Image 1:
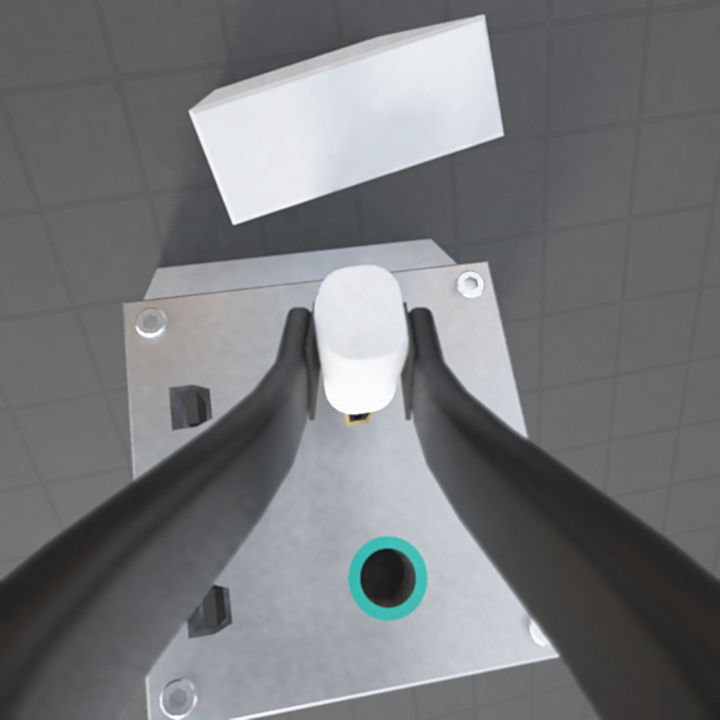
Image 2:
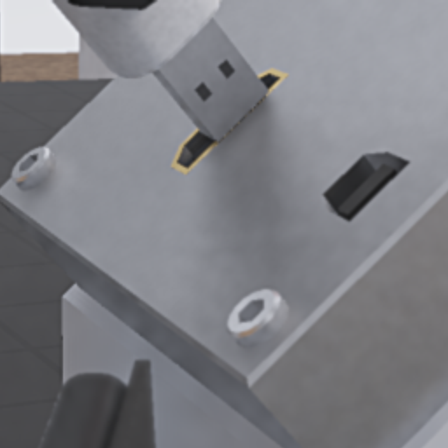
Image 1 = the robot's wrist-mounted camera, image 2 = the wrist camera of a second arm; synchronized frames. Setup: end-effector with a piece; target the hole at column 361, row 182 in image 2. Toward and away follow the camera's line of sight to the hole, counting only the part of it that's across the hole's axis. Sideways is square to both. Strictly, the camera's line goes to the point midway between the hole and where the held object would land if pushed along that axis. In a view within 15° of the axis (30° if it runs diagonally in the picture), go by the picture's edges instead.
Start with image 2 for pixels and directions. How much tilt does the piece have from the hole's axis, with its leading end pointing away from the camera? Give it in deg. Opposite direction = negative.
3.7
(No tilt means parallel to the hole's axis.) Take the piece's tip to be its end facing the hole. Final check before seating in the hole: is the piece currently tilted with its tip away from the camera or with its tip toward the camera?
It is tilted with its tip 3.7° away from the camera.
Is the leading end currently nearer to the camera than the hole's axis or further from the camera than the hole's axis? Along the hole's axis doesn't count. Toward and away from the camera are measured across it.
further
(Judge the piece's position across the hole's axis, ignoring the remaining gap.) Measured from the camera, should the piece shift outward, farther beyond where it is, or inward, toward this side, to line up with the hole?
Inward
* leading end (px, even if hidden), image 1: (357, 388)
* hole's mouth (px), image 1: (190, 406)
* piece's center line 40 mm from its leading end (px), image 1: (361, 316)
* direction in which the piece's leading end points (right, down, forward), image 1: [-0.02, 0.28, 0.96]
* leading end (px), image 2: (230, 110)
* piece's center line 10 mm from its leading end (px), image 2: (177, 43)
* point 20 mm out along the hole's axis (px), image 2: (242, 23)
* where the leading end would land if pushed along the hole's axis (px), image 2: (232, 112)
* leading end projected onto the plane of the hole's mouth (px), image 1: (357, 388)
